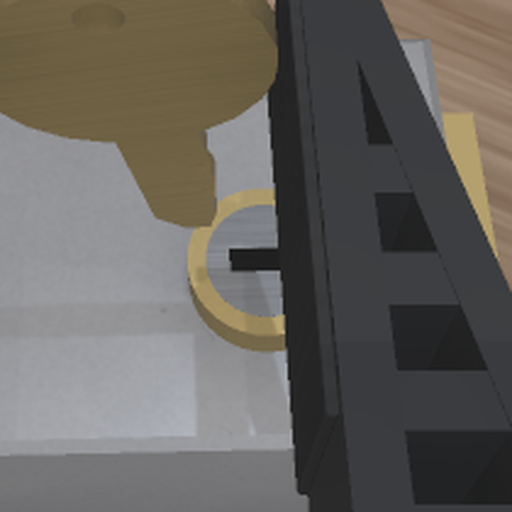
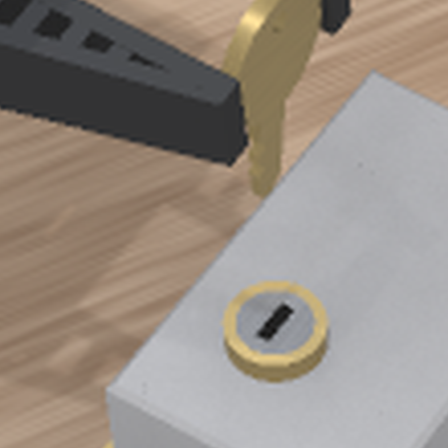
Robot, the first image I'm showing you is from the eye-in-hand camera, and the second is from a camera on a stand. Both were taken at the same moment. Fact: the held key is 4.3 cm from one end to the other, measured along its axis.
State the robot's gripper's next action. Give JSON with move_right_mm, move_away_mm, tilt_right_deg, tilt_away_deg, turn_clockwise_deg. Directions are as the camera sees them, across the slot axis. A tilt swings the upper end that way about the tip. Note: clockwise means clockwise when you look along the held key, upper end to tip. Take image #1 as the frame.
{"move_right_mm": 6.7, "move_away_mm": 6.1, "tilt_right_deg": 10, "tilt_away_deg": 1, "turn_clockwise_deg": 0}
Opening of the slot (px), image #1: [265, 259]
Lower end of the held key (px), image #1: [199, 216]
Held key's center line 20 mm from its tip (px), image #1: [153, 118]
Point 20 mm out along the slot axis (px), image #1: [267, 177]
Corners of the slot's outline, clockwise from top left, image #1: [229, 248], [299, 246], [301, 270], [230, 272]
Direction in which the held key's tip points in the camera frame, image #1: [0.24, 0.58, 0.78]
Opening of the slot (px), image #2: [275, 322]
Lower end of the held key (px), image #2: [262, 193]
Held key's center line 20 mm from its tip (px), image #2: [267, 103]
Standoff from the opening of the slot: 23.9 mm
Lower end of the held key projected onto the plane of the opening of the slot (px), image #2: [269, 279]
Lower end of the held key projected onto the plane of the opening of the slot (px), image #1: [205, 311]
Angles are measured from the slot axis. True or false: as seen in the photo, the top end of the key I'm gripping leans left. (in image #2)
False
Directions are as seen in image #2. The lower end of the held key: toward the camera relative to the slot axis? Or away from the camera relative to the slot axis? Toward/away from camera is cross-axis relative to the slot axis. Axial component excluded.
Away
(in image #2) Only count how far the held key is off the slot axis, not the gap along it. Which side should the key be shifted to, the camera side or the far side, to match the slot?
The camera side, 9.1 mm.
